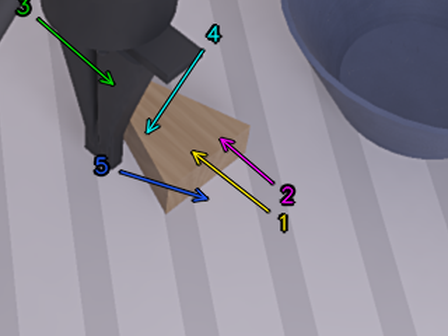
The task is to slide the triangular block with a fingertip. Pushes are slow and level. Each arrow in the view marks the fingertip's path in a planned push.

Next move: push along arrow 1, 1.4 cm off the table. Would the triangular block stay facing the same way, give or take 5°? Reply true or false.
true
